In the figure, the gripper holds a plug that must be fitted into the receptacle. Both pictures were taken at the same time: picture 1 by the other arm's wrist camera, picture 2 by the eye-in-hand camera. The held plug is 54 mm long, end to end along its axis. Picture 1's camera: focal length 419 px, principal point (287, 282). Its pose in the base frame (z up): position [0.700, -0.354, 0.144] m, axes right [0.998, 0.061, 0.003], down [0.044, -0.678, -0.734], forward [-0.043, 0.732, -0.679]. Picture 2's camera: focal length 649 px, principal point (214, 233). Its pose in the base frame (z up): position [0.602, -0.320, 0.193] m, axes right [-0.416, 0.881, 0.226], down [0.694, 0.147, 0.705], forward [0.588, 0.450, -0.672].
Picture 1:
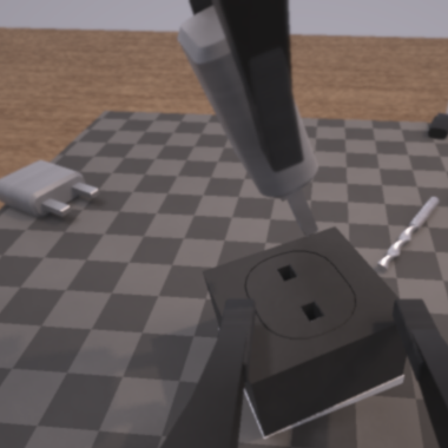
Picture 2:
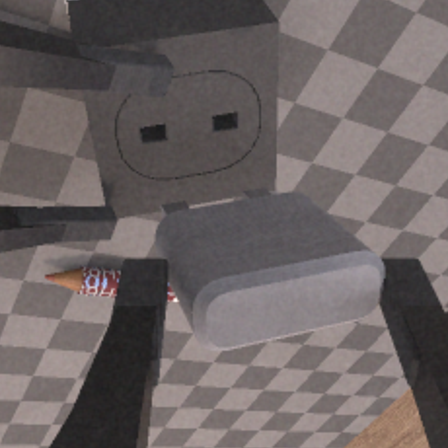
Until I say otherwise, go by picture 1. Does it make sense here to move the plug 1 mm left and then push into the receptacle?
No. Swing the plug's back end 16° right, pivoting on its tip. Turn it 4° counterclockwise, as seen from its back end. Then make that move, and push it straight in.
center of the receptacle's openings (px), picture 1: (298, 290)
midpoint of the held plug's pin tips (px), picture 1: (296, 211)
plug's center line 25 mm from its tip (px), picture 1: (264, 139)
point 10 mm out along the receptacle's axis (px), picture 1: (296, 270)
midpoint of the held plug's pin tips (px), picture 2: (213, 202)
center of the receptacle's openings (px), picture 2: (190, 128)
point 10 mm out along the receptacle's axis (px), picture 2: (196, 146)
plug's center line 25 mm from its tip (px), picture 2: (245, 242)
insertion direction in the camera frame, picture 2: [-0.22, -0.64, 0.73]
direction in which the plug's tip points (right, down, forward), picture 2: [-0.29, -0.40, 0.87]
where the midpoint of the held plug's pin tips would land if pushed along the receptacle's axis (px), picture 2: (187, 131)
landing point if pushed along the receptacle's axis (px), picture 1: (302, 290)
